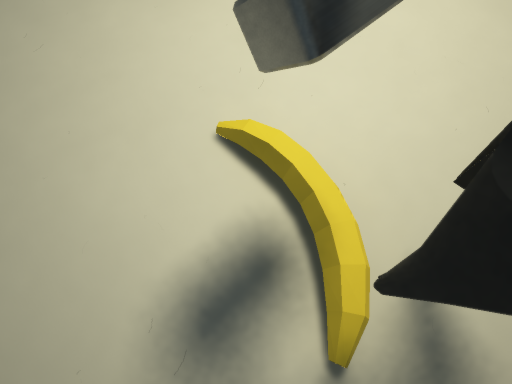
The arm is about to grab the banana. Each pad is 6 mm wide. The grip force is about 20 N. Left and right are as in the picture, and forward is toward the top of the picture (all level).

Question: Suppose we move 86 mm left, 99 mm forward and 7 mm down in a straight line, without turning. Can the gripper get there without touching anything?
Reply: Yes.
